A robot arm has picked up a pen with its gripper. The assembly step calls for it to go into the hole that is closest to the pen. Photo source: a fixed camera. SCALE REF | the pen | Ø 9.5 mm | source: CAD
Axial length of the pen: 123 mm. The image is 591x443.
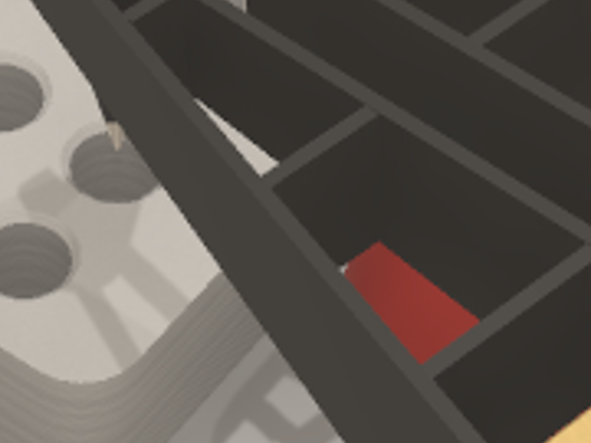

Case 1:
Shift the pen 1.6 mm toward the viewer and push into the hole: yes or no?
No. Swing the pen's top 6° to the right and 6° toward the viewer, pivoting on its bottom. Then make that move, and slide it straight in.
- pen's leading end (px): [117, 146]
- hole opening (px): [116, 160]
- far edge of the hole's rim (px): [117, 125]
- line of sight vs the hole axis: 40°
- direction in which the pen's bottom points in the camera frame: [0.09, 0.71, 0.69]
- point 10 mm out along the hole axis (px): [117, 109]
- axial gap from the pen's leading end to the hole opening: 0.9 mm
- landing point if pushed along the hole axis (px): [117, 151]
